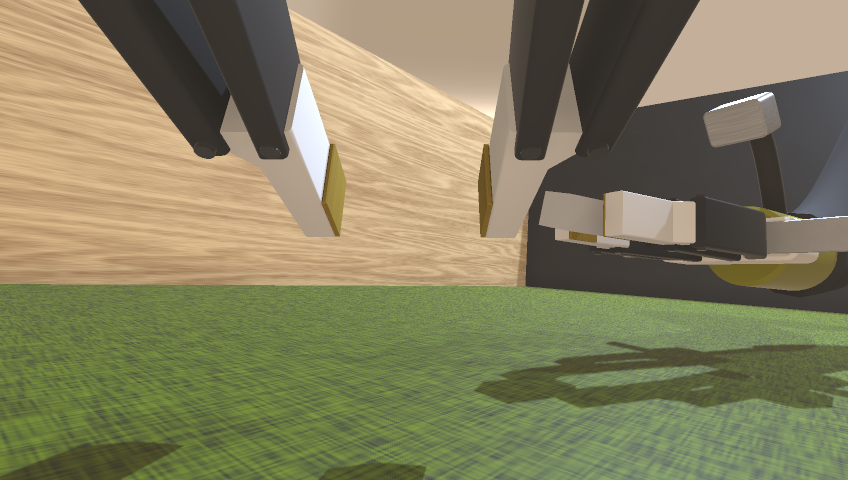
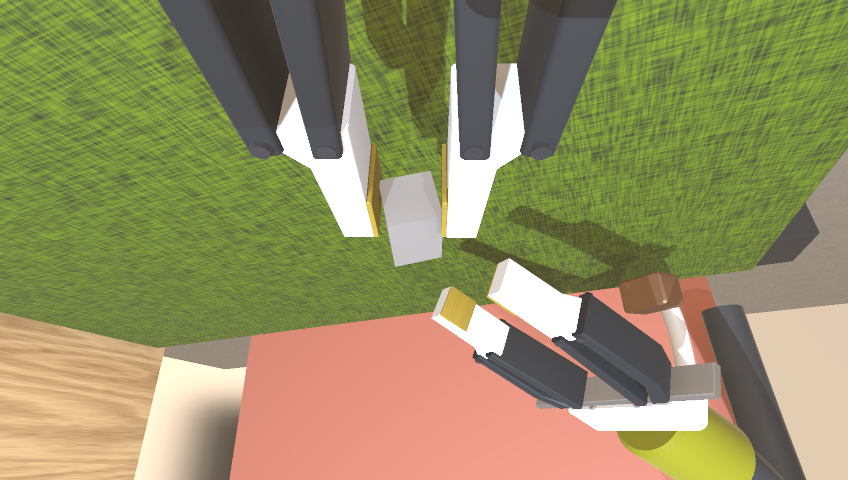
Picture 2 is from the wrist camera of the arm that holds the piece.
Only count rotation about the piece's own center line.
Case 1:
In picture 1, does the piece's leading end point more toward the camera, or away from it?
Toward
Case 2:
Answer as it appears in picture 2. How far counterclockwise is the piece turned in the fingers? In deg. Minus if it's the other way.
14
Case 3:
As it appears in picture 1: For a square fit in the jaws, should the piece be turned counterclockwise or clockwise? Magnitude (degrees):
Counterclockwise, 14 degrees
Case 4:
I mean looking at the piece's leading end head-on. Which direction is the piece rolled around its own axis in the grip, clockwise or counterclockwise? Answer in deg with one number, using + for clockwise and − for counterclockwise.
14
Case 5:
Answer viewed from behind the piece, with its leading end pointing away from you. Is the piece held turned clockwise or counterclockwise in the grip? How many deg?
Counterclockwise, 14 degrees
